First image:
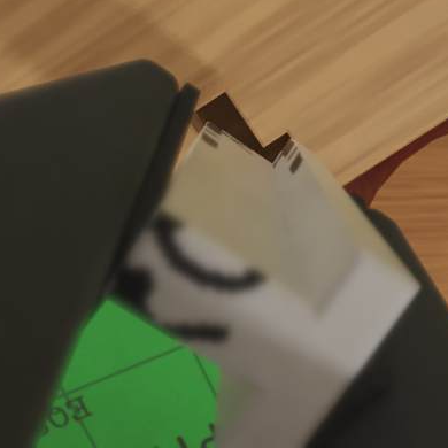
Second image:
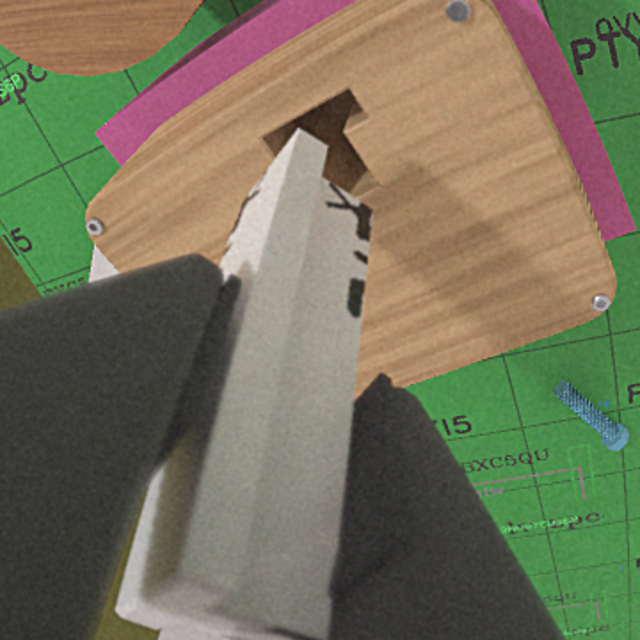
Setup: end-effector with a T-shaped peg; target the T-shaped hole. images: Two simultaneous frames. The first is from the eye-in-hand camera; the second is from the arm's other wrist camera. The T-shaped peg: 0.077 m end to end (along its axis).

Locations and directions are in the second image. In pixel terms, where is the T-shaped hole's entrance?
(332, 156)

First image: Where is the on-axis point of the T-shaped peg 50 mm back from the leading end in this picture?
(241, 237)

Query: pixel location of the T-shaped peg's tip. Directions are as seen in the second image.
(316, 193)

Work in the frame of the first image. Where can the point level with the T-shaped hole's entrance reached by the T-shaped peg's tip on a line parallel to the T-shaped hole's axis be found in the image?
(238, 147)

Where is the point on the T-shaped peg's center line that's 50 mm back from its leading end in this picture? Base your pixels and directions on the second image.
(267, 424)

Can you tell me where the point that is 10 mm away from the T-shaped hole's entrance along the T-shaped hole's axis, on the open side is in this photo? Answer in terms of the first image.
(236, 160)

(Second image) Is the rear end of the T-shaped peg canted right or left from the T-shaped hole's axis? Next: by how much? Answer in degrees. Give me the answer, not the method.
right, 4.1°

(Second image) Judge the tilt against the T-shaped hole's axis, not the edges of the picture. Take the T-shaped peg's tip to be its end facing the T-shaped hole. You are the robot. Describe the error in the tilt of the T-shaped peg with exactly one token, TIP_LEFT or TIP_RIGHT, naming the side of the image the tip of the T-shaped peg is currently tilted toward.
TIP_LEFT

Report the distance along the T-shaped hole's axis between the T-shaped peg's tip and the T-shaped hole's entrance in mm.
16.2 mm

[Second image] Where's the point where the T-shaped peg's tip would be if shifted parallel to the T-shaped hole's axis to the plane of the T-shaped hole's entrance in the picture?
(329, 156)

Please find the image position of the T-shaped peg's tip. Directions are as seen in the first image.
(241, 169)

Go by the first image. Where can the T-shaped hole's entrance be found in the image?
(235, 147)

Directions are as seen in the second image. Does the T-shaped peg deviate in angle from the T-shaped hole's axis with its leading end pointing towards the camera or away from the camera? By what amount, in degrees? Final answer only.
towards, 5.8°

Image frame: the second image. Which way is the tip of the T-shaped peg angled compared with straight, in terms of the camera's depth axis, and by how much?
Toward the camera, 5.8°

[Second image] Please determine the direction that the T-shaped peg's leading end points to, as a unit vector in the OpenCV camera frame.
[0.10, -0.75, 0.66]

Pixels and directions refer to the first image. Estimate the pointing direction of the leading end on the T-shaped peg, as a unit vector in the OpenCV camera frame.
[-0.08, -0.16, 0.98]

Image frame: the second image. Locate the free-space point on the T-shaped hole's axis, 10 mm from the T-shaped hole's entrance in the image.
(324, 178)

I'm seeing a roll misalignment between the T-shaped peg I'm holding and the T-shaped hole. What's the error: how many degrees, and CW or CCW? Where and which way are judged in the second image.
22.0° CCW

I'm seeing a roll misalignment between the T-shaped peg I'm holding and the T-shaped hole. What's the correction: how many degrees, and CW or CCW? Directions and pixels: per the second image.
22.0° CW
